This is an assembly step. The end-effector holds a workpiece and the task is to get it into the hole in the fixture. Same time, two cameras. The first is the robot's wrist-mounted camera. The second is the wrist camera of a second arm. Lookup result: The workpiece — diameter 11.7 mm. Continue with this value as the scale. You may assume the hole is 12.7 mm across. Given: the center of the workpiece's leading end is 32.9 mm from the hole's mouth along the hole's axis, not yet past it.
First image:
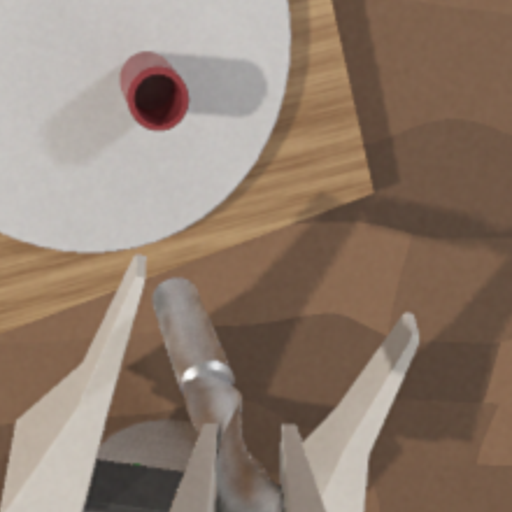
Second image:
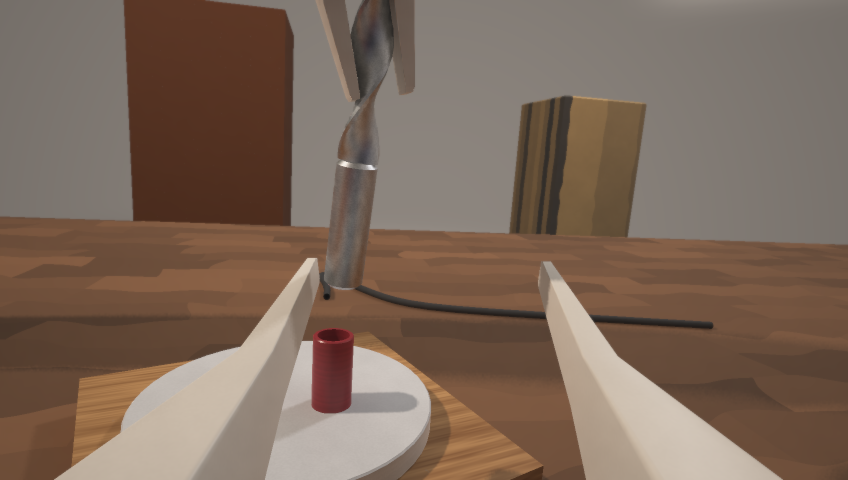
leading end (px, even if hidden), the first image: (174, 296)
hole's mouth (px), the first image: (158, 100)
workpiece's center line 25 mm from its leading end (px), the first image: (195, 353)
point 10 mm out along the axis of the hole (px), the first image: (163, 107)
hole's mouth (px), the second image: (333, 335)
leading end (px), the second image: (342, 283)
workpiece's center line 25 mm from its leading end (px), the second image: (352, 204)
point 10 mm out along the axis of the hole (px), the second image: (334, 311)
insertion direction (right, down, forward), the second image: [-0.07, 0.98, 0.18]
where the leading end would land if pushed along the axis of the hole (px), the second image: (339, 383)
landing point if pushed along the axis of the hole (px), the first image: (159, 250)

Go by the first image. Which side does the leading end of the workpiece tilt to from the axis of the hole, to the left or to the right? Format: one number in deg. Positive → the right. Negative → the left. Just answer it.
-0.8

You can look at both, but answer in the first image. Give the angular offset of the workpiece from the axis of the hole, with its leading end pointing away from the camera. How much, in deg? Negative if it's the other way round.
-8.5

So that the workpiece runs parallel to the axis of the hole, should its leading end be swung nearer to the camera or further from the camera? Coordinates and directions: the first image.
further

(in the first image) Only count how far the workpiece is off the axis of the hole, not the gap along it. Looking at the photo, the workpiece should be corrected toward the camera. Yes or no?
Yes
